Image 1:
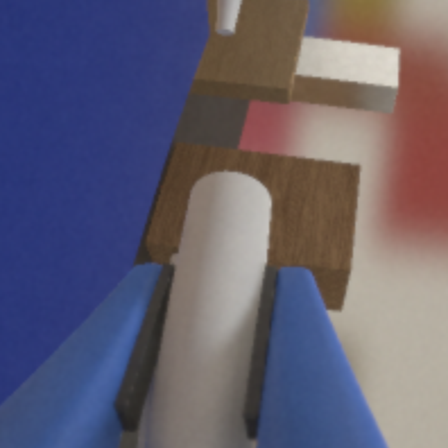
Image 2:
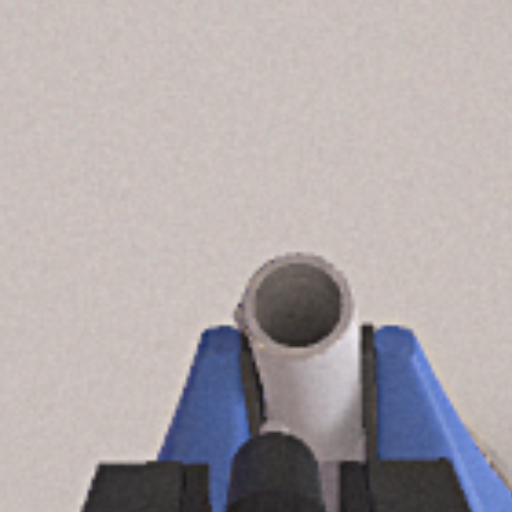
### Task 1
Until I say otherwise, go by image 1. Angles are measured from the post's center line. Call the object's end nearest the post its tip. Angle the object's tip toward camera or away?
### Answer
toward
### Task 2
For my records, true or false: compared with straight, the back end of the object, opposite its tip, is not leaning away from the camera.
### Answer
True
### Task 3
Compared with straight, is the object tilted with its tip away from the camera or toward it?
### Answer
It's tilted with its tip away from the camera.
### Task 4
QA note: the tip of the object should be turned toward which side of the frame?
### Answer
Left
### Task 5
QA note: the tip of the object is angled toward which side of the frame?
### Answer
Right
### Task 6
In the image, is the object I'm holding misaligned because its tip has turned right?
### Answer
Yes
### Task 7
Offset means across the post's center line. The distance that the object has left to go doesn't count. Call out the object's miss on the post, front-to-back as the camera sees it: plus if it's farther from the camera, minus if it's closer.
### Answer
+3.9 mm
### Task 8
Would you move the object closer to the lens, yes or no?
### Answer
Yes
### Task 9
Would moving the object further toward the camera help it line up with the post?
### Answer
Yes
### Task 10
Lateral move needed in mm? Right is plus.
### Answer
-4.0 mm
